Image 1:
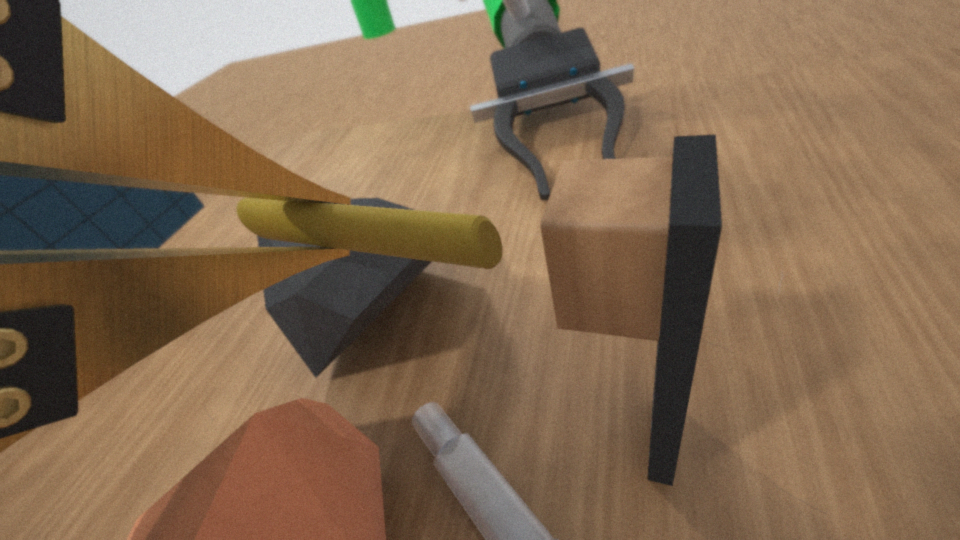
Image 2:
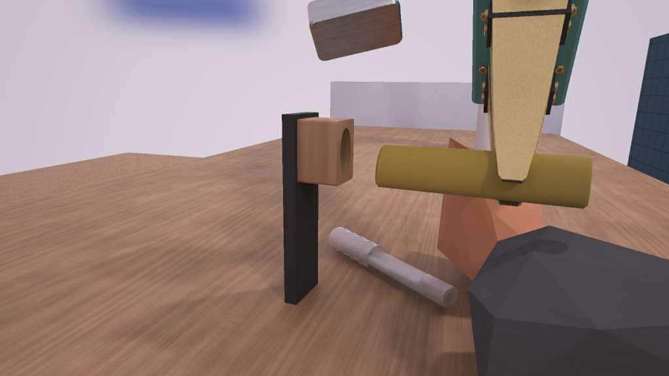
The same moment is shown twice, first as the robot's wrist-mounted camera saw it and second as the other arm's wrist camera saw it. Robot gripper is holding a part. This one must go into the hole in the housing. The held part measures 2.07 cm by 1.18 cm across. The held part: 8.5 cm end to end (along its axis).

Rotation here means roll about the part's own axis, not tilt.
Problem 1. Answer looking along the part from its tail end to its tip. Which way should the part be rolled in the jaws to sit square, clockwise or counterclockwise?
clockwise
